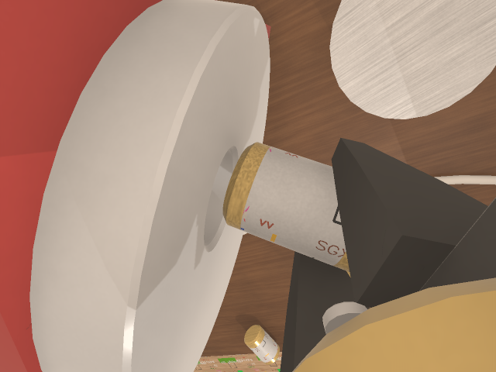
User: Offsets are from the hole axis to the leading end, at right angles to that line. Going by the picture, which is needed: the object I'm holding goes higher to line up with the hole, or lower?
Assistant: lower
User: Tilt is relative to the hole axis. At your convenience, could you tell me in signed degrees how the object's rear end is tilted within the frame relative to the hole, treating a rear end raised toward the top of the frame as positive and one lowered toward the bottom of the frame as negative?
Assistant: -7°
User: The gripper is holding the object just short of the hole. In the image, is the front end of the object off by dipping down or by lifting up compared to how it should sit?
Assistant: up
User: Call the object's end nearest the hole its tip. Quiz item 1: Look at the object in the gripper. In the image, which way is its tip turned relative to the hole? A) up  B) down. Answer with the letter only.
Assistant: A
